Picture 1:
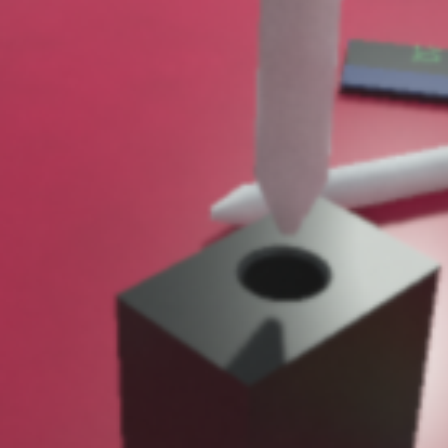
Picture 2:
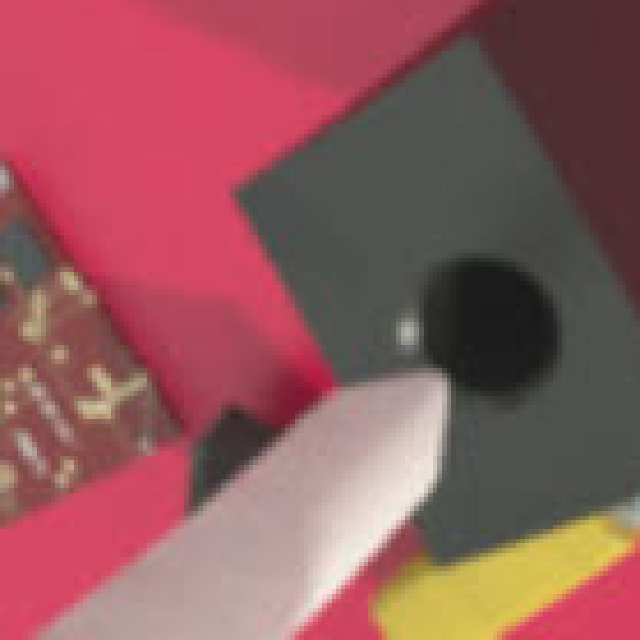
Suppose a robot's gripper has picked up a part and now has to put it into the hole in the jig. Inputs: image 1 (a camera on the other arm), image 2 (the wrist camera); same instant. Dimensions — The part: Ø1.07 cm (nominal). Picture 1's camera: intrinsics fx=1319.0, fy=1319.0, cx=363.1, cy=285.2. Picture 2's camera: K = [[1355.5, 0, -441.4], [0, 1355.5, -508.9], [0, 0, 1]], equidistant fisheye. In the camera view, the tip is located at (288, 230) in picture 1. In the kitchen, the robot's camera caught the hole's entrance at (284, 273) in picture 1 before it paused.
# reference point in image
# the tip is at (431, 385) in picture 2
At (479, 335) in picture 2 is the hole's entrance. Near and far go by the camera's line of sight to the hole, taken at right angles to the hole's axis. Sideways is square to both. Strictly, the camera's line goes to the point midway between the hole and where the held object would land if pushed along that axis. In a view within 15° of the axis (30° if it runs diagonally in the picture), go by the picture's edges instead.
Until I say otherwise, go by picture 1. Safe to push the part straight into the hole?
Yes. It's lined up and straight, so slide it straight in.
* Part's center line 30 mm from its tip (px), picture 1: (298, 44)
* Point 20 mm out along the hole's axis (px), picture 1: (290, 159)
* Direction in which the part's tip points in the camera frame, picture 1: [-0.08, 0.80, 0.59]
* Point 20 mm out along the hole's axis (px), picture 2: (357, 468)
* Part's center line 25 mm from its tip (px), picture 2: (246, 570)
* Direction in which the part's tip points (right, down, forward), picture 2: [0.86, -0.01, 0.51]
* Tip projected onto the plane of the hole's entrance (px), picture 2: (475, 336)
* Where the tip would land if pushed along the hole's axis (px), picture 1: (285, 274)
